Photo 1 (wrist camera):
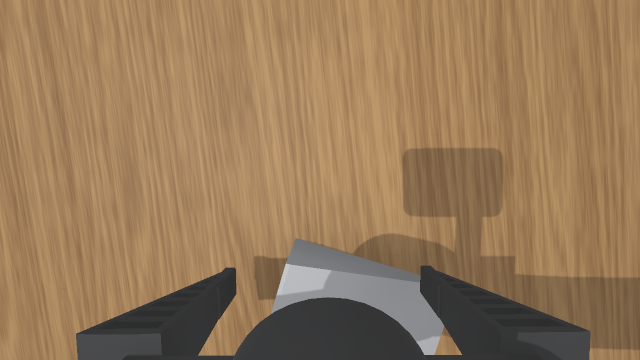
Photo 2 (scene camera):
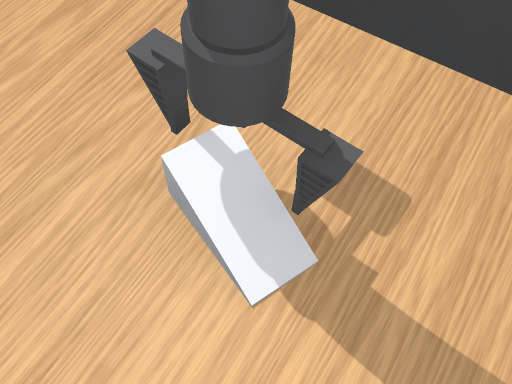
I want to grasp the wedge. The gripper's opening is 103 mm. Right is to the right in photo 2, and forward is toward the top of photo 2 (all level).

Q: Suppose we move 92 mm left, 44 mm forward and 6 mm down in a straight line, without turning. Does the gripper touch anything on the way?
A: Yes
